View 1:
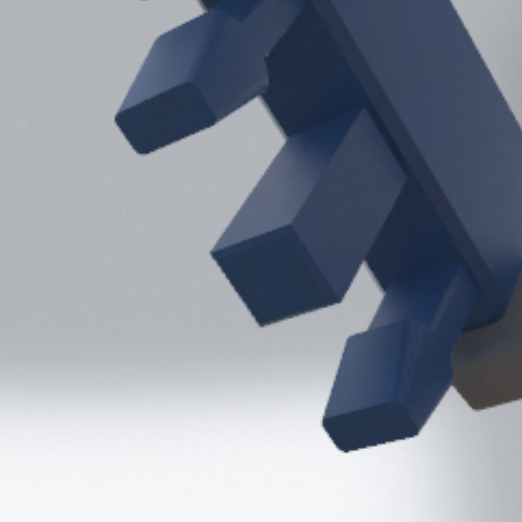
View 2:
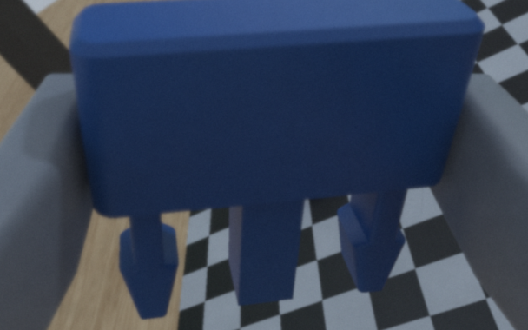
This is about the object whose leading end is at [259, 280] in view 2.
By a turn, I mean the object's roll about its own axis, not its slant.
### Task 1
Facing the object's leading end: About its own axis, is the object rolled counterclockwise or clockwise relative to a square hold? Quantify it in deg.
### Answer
8 deg clockwise
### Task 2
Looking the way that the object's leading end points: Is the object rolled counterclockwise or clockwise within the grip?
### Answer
counterclockwise
